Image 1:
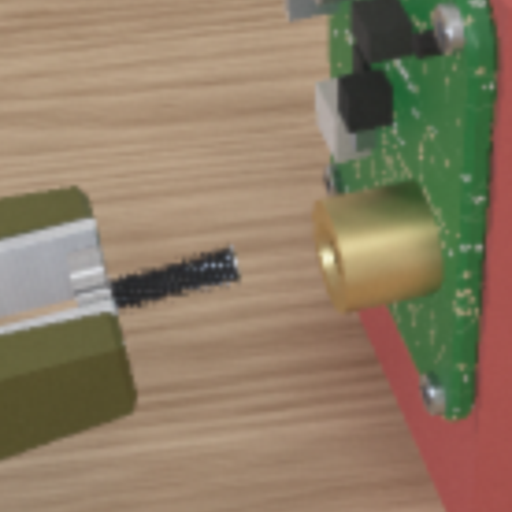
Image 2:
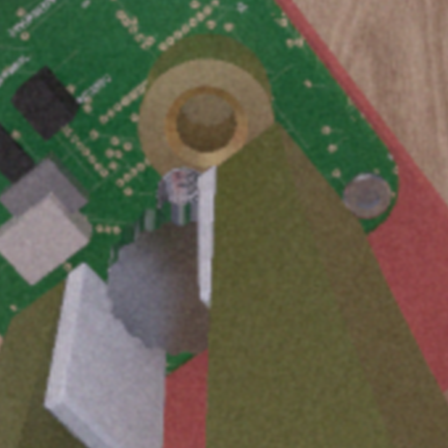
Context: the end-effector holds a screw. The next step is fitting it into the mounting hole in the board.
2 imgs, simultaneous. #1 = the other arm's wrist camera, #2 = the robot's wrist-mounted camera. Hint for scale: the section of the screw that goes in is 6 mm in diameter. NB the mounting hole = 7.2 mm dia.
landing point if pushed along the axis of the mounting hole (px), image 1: (321,245)

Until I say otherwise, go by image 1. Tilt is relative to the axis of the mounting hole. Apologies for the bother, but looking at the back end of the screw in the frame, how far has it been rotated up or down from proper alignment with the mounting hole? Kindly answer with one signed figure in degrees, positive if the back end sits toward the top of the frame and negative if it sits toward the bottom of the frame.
-2°

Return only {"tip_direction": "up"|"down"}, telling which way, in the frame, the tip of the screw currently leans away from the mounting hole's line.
{"tip_direction": "up"}
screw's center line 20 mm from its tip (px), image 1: (94,300)

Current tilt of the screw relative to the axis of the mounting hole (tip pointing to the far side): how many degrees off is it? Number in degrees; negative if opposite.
-5

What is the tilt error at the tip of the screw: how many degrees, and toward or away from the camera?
5° toward the camera
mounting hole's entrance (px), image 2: (206,127)
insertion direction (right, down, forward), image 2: [0.04, -0.44, 0.90]

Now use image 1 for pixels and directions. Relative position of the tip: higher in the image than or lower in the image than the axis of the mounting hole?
higher
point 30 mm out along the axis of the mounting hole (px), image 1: (113,304)
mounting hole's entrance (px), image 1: (329,257)
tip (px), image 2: (184,191)
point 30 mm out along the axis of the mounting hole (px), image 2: (201,219)
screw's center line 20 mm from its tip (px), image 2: (183,279)
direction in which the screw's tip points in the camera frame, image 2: [0.01, -0.51, 0.86]

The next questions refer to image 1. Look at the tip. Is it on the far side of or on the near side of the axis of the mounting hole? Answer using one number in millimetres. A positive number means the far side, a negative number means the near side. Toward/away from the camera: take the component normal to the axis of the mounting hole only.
4

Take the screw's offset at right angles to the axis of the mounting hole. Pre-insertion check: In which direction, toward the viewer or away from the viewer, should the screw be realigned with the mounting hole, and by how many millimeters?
Toward the viewer, 4 mm
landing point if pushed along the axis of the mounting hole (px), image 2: (187,156)
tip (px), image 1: (236,264)
